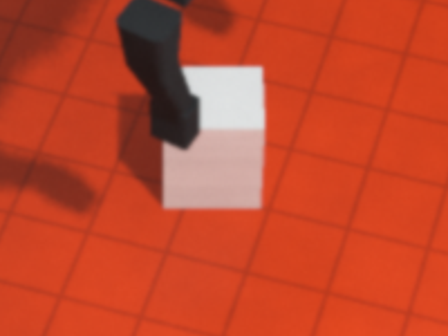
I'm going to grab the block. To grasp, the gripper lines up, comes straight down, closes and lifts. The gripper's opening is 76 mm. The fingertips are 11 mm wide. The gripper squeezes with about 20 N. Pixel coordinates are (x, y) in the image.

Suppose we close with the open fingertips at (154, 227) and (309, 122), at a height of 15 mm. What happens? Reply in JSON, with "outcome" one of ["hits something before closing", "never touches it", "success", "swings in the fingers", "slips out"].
{"outcome": "slips out"}
